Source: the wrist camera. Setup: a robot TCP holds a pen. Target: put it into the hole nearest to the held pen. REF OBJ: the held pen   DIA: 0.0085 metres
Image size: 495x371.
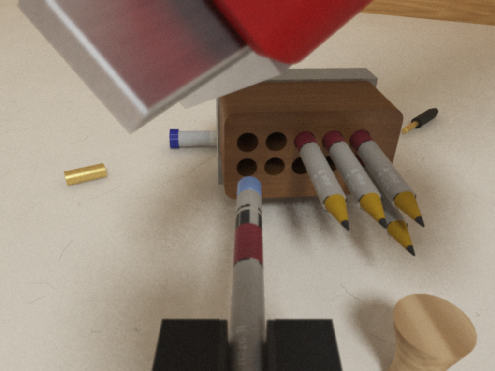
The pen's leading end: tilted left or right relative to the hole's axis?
Right
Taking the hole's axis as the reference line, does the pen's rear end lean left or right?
Left
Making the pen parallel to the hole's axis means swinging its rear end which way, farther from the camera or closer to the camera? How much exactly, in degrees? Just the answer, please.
2° farther
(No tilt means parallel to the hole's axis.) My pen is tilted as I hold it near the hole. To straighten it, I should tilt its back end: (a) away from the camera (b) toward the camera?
a
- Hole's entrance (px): [247, 142]
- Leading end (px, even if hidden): [249, 184]
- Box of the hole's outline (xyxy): [236, 132, 258, 152]
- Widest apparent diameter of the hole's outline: 22 px
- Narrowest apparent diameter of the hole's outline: 19 px
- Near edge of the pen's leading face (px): [247, 177]
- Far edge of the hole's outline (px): [249, 151]
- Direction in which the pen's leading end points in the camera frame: [0.01, -0.53, 0.85]
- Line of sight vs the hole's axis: 28°
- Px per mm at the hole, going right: 2.4
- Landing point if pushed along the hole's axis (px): [240, 144]
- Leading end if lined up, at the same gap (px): [257, 182]
